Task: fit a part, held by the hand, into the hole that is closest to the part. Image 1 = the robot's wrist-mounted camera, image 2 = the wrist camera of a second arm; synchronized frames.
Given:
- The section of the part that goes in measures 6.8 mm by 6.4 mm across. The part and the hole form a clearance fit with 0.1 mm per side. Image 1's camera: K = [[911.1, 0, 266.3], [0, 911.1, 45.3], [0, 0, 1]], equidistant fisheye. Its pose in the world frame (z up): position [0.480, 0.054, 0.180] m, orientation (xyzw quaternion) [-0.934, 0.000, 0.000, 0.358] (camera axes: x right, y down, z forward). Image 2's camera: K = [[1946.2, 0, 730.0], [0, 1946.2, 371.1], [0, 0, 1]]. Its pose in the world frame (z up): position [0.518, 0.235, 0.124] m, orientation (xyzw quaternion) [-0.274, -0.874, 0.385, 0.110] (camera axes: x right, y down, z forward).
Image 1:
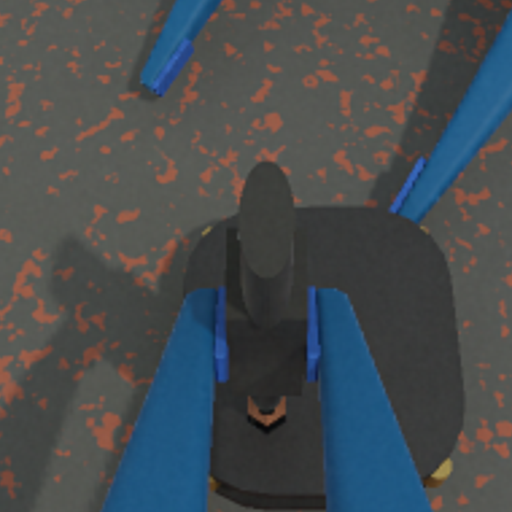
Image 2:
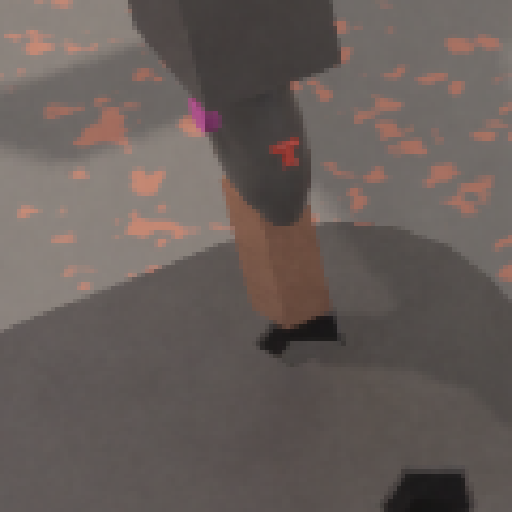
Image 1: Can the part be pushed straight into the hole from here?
Yes. It's lined up and straight, so guide it straight in.
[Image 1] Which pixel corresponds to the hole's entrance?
[266, 414]
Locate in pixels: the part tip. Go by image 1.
[266, 408]
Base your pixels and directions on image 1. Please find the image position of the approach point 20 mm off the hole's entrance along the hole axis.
[266, 376]
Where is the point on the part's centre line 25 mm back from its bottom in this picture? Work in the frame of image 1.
[266, 357]
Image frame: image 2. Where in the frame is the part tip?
[294, 302]
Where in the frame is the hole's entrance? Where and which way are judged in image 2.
[302, 334]
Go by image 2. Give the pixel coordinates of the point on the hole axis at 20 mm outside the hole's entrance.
[259, 144]
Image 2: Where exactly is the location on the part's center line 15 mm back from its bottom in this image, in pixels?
[262, 158]
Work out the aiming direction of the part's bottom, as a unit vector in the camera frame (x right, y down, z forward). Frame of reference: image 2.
[0.02, 0.73, 0.68]
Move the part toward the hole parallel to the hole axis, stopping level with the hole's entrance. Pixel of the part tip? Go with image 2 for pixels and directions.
[302, 334]
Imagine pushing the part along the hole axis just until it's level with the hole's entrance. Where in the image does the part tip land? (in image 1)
[266, 414]
